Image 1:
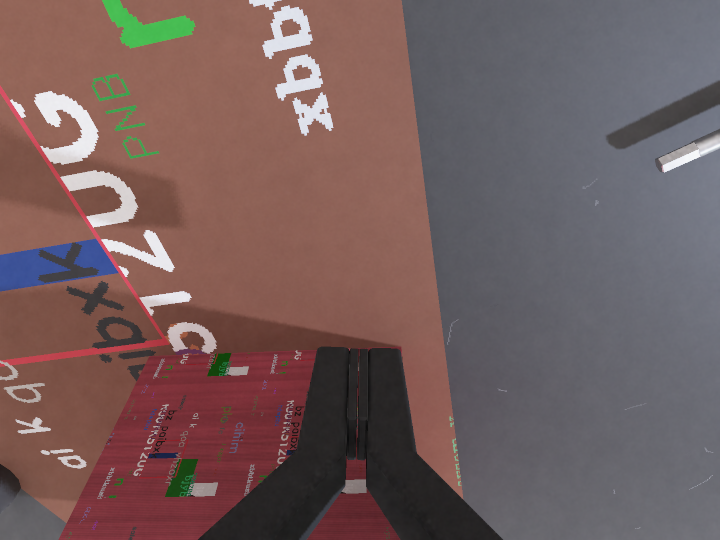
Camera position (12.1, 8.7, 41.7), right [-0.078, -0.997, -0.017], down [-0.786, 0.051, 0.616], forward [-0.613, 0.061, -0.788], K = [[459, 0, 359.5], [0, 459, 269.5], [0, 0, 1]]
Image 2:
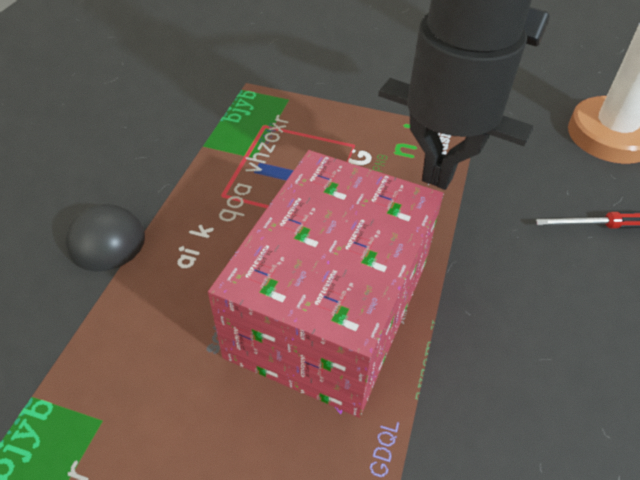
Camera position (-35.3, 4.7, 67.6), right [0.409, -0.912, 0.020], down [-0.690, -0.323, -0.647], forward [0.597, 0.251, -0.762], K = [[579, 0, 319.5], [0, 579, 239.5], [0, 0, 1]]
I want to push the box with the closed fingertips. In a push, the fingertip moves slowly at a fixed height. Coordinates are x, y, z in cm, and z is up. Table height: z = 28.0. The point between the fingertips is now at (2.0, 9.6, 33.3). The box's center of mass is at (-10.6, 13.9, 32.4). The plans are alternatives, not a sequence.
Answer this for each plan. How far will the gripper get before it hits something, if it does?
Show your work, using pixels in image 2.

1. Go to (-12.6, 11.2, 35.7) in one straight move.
Path of the gripper's tip: (437, 179) to (359, 281)
Height above the table: 5.3 cm to 7.7 cm
After 4.0 cm, a finger hits the box at (437, 191).
Answer: About 4.0 cm

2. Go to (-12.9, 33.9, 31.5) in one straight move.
Path of the gripper's tip: (437, 179) to (102, 221)
Height above the table: 5.3 cm to 3.5 cm
After 7.2 cm, a finger hits the box at (375, 171).
Answer: About 7.2 cm

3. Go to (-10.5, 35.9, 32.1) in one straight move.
Path of the gripper's tip: (437, 179) to (98, 190)
Height above the table: 5.3 cm to 4.1 cm
After 8.7 cm, a finger hits the box at (354, 164).
Answer: About 8.7 cm
